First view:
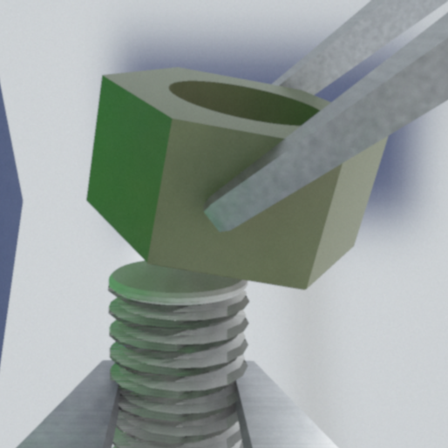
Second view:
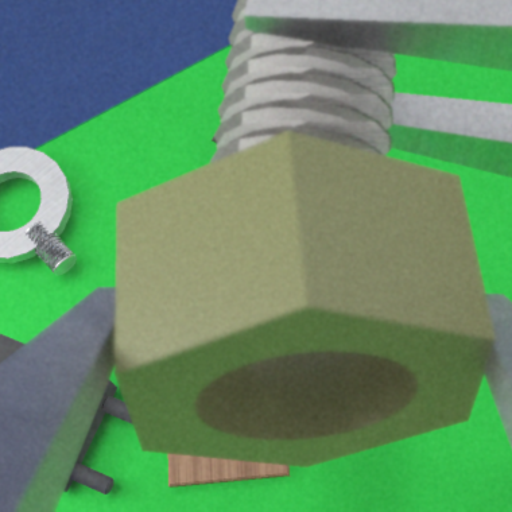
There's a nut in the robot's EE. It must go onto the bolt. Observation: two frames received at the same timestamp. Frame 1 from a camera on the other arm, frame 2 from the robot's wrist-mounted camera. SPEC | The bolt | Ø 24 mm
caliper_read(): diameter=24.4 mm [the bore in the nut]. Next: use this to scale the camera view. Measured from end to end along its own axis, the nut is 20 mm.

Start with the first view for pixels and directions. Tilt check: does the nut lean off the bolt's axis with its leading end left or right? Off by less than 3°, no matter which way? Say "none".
left
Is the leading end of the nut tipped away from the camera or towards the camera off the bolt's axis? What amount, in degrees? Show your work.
If it were straight, the nut would be seen about 79° from end-on
It's seen about 69° from end-on
Its tail end leans 79 - 69 = 10° towards the camera, so its leading end points away from the camera
So: away, 10°
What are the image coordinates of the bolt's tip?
(178, 273)
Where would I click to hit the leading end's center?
(221, 225)
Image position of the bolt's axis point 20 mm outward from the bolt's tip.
(178, 152)
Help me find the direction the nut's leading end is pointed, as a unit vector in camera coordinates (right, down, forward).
[-0.18, 0.90, 0.41]
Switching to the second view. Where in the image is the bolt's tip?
(297, 197)
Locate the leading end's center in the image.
(290, 237)
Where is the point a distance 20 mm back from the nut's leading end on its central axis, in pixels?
(306, 395)
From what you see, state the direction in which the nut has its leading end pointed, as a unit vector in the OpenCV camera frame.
[-0.09, -0.80, 0.59]
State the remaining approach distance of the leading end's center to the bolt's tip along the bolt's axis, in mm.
8.2 mm
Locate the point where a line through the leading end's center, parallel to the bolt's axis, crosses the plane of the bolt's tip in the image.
(297, 175)
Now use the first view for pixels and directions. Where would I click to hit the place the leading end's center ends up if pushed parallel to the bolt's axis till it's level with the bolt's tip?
(220, 273)
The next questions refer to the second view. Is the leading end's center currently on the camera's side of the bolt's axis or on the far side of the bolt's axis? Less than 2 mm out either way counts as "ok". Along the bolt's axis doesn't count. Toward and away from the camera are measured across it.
camera's side
